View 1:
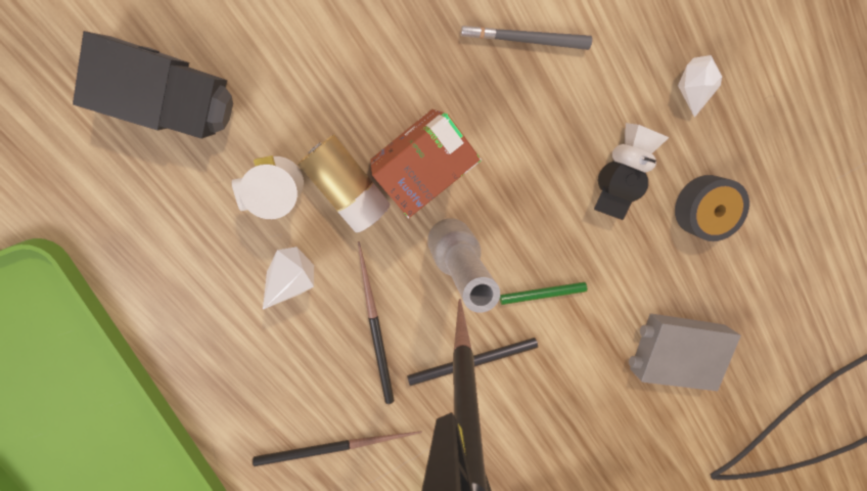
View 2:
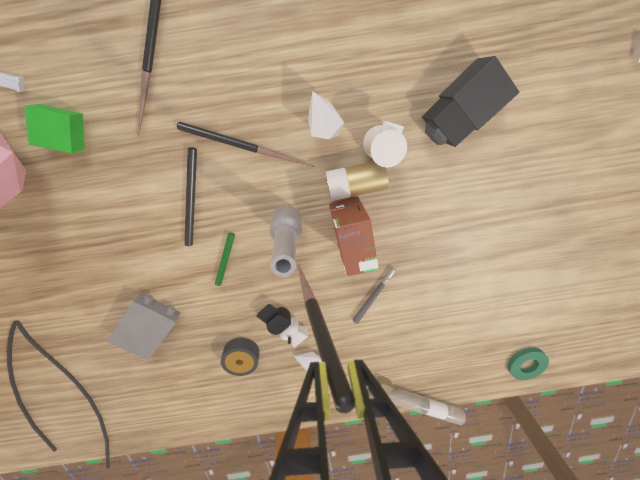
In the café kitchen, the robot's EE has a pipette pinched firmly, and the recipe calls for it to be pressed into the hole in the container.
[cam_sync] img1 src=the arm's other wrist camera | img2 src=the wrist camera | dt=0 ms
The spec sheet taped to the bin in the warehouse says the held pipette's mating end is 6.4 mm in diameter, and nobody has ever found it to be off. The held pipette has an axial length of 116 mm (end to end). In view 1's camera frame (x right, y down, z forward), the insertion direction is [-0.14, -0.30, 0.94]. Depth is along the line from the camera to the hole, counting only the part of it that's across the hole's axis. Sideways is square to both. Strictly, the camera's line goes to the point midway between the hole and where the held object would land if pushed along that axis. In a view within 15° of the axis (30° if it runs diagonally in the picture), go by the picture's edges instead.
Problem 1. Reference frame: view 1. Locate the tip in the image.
(459, 300)
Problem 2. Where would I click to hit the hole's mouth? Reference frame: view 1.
(481, 295)
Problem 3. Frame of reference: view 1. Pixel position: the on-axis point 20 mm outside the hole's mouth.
(492, 313)
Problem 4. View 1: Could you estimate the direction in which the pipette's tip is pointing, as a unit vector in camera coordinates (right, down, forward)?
[0.03, -0.24, 0.97]
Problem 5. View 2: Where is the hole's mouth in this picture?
(283, 266)
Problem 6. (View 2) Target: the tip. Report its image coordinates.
(298, 265)
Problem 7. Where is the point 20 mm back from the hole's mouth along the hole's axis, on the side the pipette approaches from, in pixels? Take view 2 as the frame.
(282, 281)
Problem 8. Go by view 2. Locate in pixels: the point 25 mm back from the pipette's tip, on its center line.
(303, 281)
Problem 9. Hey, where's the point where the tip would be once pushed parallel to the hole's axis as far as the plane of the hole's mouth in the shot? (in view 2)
(298, 253)
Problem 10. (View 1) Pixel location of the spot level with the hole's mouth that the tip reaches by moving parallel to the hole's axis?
(453, 285)
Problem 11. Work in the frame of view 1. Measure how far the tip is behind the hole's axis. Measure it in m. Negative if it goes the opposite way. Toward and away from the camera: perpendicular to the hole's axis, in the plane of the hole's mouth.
-0.0107
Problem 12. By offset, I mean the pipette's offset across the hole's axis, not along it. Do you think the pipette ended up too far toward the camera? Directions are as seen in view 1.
Yes
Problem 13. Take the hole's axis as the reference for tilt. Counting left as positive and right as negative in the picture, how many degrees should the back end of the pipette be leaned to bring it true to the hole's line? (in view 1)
-7.0°
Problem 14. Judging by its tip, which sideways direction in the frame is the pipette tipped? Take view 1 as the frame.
Right
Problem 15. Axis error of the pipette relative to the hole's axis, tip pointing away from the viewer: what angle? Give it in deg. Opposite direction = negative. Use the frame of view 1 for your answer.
7.6
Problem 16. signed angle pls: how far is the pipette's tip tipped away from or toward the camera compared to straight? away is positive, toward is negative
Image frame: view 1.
+7.6°
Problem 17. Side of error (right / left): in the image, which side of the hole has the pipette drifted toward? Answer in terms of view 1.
Left
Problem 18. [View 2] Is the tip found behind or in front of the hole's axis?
in front
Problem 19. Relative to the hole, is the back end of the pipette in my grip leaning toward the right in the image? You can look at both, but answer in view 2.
Yes
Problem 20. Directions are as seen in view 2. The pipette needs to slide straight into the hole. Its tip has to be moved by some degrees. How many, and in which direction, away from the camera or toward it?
7.7 degrees, toward the camera.
